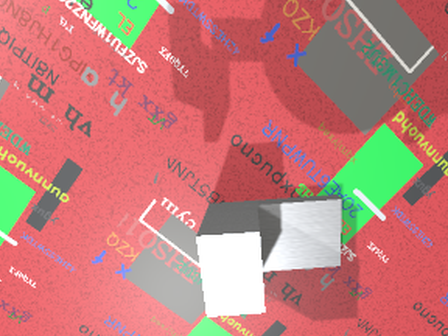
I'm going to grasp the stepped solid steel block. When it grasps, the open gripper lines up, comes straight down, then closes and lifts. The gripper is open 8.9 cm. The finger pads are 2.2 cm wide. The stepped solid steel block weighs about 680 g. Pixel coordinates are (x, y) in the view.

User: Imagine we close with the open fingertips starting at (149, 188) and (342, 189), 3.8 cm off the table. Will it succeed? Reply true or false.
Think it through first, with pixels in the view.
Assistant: Way in: clear.
Between the pads: nothing. They close 0.2 cm to the side of it.
Answer: false
